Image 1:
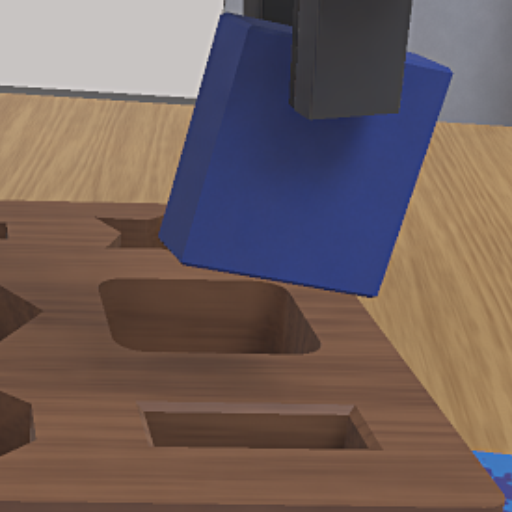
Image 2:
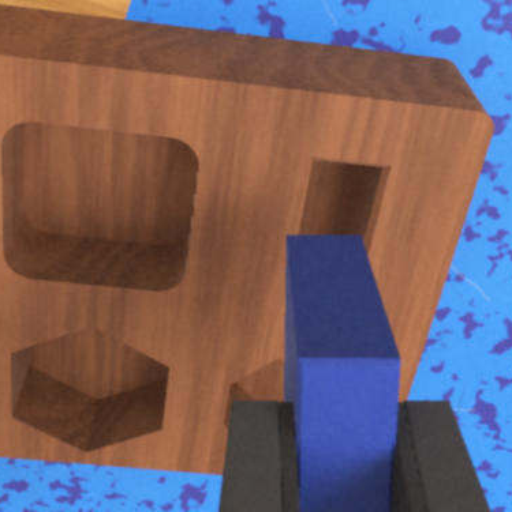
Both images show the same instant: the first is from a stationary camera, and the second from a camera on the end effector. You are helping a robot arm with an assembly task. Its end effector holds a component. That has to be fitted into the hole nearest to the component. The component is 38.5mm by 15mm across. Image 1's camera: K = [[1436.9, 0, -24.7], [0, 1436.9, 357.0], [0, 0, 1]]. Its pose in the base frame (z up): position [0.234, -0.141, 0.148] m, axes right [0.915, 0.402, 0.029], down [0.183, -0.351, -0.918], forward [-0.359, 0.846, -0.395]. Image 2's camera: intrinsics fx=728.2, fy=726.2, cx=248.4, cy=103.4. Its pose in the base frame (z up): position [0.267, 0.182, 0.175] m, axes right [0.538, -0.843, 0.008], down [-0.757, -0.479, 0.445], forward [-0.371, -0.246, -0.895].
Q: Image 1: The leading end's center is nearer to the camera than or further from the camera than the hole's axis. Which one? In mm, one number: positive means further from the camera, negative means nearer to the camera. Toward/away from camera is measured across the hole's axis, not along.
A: 5.6
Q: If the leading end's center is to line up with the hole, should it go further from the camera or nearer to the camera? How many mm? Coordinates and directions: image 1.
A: Nearer, 5.6 mm
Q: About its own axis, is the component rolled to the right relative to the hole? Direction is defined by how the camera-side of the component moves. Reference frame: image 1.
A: Yes
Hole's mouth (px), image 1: [255, 424]
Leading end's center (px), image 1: [265, 269]
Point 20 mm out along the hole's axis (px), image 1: [267, 326]
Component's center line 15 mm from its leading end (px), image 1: [289, 192]
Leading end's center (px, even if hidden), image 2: [320, 318]
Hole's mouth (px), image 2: [332, 236]
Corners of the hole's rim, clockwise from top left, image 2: [313, 162], [383, 170], [350, 302], [286, 296]
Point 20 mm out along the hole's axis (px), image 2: [343, 291]
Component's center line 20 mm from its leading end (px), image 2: [330, 378]
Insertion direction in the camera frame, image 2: [-0.01, -0.45, 0.90]
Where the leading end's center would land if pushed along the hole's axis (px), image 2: [309, 234]
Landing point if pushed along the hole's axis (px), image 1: [249, 411]
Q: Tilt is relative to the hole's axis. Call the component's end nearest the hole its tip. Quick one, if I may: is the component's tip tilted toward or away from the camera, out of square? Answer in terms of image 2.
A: Away
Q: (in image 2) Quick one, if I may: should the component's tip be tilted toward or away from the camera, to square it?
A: Toward
